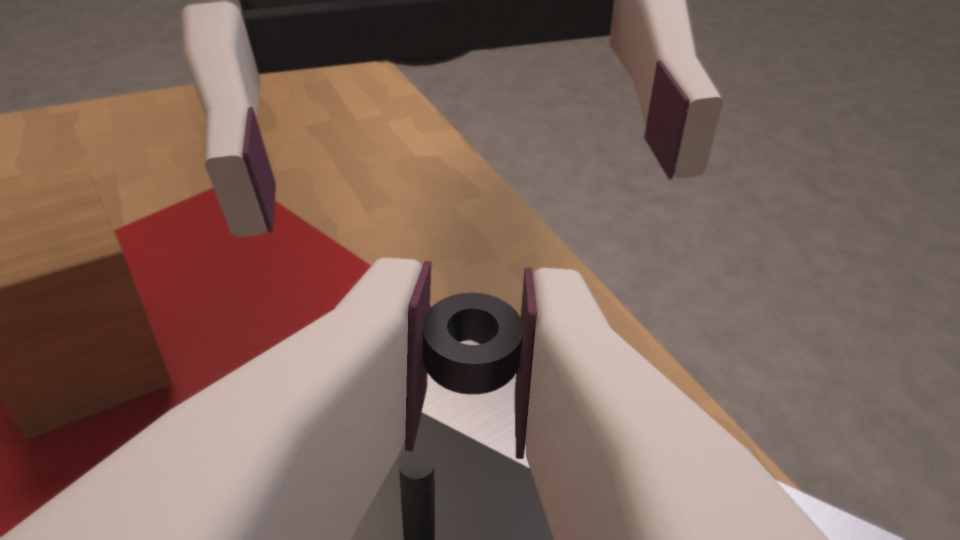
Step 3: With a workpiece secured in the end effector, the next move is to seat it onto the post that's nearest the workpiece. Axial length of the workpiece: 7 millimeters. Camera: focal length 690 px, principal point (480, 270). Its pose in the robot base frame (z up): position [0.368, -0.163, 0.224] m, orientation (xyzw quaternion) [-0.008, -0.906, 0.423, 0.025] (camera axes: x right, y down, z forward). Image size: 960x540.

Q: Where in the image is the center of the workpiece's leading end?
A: (471, 358)
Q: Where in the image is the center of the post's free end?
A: (416, 463)
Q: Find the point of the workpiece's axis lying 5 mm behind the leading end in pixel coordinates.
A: (472, 334)
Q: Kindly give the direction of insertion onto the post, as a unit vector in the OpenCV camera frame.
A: [-0.04, 0.77, 0.64]
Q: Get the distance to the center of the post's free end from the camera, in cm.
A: 12.2 cm
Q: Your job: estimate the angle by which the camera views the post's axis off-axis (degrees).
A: 34.5
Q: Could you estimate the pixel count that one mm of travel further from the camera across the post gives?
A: 5.1
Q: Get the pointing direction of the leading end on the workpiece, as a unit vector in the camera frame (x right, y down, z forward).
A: [-0.04, 0.77, 0.64]
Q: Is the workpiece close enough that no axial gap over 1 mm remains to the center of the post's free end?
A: No
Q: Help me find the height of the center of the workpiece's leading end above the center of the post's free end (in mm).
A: 26
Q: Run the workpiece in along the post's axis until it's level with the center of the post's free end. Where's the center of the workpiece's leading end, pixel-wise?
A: (466, 460)
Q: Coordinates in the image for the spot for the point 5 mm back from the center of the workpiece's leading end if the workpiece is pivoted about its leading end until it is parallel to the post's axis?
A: (472, 334)
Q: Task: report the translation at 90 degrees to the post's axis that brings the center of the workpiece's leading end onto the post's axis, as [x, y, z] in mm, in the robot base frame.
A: [8.5, 0.4, 0.0]
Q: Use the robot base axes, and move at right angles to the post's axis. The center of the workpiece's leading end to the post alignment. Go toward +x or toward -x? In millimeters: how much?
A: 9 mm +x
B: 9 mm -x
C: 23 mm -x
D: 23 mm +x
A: A
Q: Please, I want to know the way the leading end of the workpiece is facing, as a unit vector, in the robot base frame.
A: [0.00, 0.00, -1.00]
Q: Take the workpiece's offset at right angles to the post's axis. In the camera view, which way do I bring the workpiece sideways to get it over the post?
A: To the left
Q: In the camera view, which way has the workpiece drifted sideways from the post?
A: To the right
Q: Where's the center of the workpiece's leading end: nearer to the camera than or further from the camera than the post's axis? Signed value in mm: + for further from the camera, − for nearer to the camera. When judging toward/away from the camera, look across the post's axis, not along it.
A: 0
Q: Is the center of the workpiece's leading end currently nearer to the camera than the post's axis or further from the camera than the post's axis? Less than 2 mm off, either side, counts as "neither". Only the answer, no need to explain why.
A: neither
